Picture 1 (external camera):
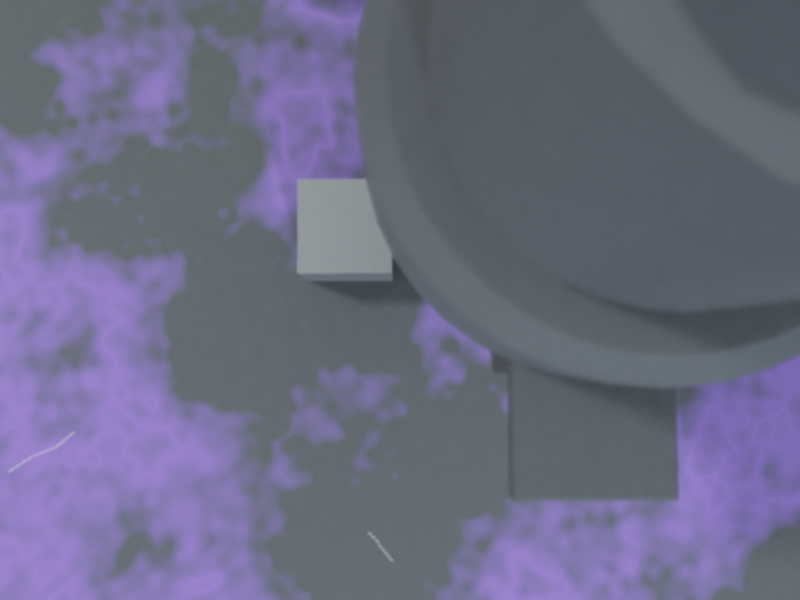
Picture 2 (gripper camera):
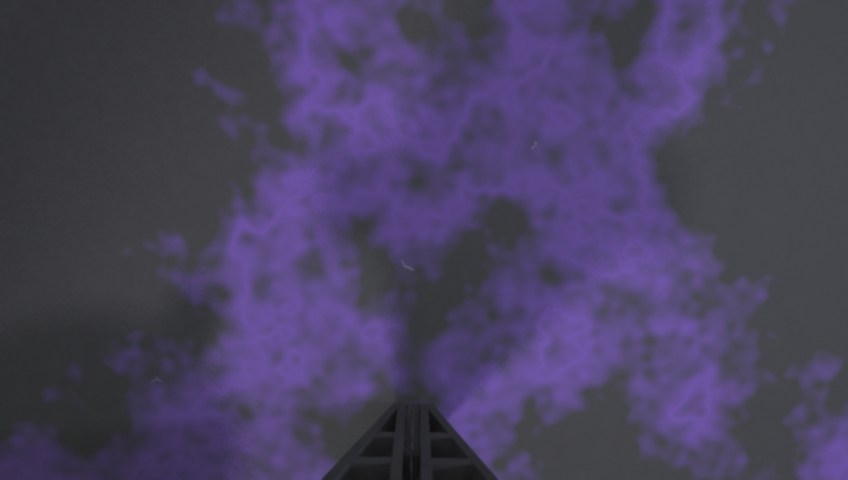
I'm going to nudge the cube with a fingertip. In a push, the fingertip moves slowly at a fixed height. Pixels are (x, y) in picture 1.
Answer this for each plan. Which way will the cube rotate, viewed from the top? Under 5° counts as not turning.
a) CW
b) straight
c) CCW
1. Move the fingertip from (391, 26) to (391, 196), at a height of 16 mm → a
